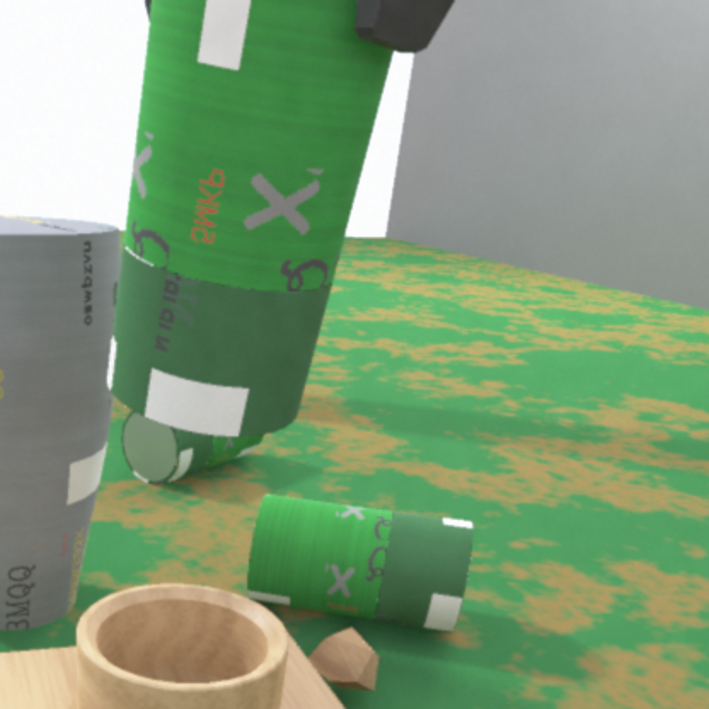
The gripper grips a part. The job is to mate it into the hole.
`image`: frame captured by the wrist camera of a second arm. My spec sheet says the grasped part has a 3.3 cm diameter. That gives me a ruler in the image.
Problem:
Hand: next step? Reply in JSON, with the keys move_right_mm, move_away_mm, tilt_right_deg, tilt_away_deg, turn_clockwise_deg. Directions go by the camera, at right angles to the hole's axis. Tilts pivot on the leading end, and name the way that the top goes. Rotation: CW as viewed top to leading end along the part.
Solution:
{"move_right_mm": -0.8, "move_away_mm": -0.7, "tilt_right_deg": -7, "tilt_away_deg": 8, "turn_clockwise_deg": 0}
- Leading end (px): [202, 394]
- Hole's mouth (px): [182, 630]
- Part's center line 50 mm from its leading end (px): [269, 46]
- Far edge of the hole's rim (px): [185, 591]
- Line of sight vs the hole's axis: 60°
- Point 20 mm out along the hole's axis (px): [188, 536]
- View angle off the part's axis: 68°
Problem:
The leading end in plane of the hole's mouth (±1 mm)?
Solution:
No
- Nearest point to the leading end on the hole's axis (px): [198, 395]
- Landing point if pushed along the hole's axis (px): [187, 628]
